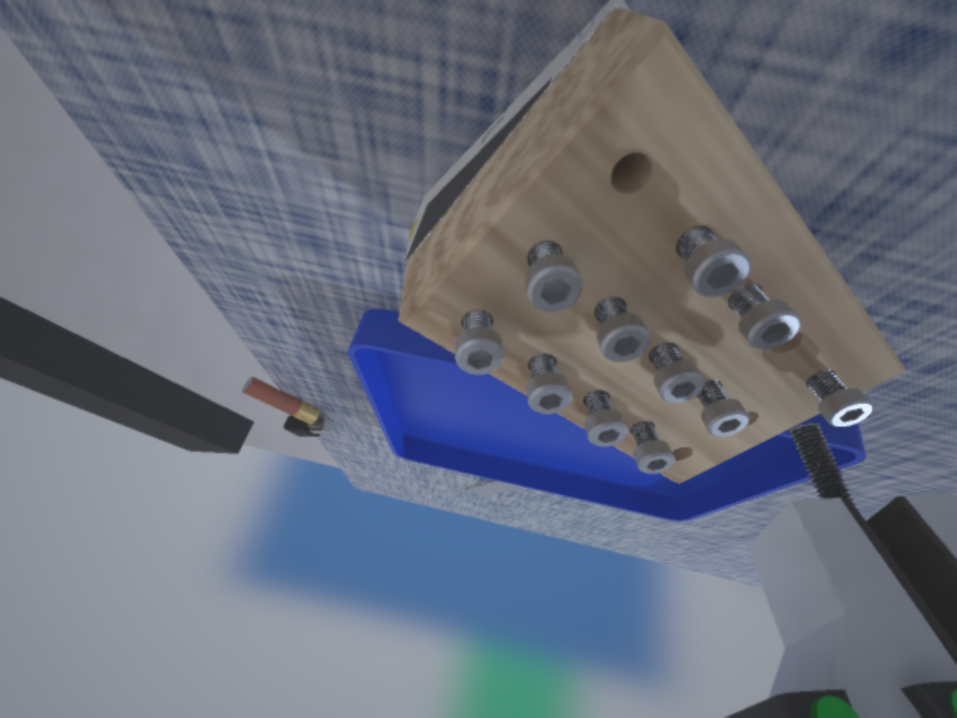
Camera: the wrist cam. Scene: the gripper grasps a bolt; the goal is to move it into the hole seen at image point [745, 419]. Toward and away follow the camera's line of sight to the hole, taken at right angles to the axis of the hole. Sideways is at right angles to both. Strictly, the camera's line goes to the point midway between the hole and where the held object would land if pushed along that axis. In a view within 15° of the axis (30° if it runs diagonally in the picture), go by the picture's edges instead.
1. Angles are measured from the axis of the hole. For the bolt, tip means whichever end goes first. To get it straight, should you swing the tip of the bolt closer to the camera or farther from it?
farther

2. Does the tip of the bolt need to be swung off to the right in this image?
No.

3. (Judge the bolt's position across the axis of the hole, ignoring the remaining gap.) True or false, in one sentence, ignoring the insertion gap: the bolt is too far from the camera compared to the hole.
False, it is not too far from the camera.

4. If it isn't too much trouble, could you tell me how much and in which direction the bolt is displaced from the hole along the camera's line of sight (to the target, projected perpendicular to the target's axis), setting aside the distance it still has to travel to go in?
9.9 mm toward the camera

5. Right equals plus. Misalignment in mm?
8.1 mm

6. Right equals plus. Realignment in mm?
-8.1 mm

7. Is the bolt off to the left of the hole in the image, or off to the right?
It's off to the right.
